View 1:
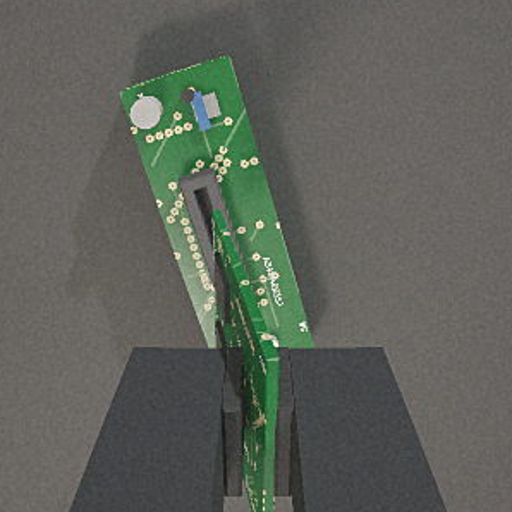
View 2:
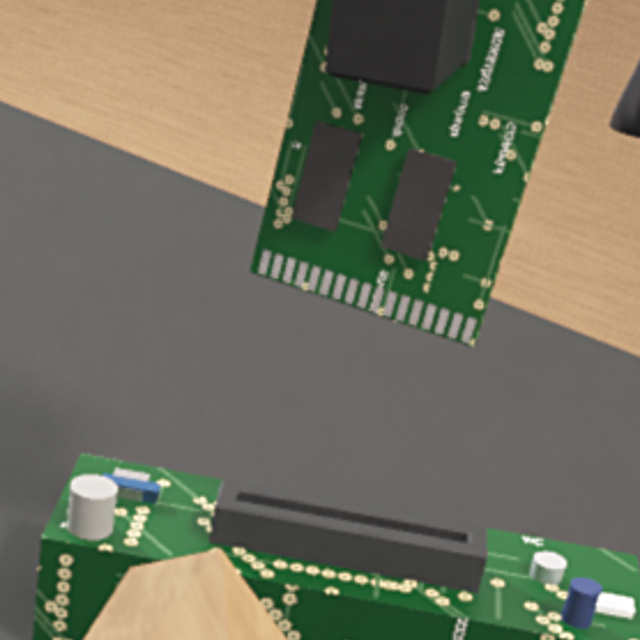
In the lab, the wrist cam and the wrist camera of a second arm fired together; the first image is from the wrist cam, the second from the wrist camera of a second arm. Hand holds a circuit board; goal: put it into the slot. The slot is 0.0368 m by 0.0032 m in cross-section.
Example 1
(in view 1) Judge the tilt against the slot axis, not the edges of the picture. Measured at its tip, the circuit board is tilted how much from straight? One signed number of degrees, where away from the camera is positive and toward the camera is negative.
-3°

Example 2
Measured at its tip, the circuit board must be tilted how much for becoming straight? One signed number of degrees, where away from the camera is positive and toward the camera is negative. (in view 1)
+3°

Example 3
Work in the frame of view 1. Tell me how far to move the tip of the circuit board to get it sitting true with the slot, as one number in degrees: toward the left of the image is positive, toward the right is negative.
-6°

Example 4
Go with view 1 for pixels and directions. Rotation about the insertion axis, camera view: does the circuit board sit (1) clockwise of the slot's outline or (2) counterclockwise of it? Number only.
1

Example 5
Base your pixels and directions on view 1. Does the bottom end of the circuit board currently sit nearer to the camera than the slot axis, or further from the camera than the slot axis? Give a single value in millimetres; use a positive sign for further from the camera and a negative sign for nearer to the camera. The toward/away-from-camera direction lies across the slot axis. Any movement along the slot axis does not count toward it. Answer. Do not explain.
-5.0
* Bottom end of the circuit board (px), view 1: [217, 291]
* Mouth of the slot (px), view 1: [221, 255]
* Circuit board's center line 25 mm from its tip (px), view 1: [236, 357]
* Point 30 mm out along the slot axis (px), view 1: [224, 304]
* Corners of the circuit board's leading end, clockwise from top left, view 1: [212, 209], [220, 209], [223, 363], [215, 364]
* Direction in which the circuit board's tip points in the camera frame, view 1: [-0.18, -0.38, 0.90]
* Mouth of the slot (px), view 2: [351, 515]
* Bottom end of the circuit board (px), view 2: [359, 307]
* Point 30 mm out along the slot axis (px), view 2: [388, 342]
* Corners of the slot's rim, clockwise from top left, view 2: [238, 489], [468, 532], [468, 542], [235, 499]
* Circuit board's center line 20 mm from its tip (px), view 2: [397, 174]
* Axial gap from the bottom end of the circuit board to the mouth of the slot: 34.6 mm
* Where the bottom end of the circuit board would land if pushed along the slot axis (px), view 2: [319, 509]
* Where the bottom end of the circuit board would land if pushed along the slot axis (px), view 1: [215, 237]
